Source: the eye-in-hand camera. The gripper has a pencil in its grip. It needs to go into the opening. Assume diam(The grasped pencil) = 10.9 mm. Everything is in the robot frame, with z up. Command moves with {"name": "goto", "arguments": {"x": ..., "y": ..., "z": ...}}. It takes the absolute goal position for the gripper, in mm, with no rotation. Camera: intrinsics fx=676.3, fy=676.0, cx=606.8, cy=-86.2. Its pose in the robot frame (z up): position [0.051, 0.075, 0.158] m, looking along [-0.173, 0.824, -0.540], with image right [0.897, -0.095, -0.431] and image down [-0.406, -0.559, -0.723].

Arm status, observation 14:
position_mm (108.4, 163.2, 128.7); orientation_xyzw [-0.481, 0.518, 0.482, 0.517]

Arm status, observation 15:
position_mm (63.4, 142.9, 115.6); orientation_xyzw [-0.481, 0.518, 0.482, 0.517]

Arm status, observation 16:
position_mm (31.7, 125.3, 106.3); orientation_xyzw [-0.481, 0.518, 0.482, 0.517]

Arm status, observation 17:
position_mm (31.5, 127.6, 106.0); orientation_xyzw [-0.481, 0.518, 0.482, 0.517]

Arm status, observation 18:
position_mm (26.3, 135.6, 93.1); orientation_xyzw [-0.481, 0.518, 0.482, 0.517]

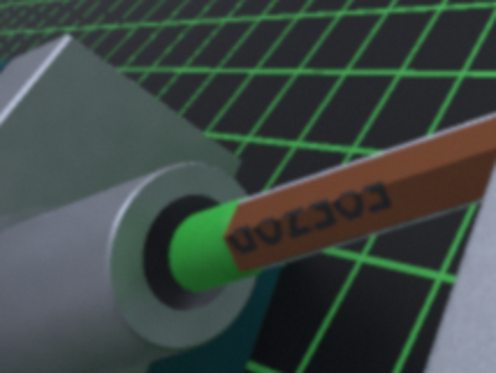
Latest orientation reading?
[-0.481, 0.518, 0.482, 0.517]
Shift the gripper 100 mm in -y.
{"name": "goto", "arguments": {"x": 26.3, "y": 35.6, "z": 93.1}}
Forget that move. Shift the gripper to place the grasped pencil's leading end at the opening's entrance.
{"name": "goto", "arguments": {"x": 23.9, "y": 137.1, "z": 92.3}}
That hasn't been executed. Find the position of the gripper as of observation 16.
(31.7, 125.3, 106.3)
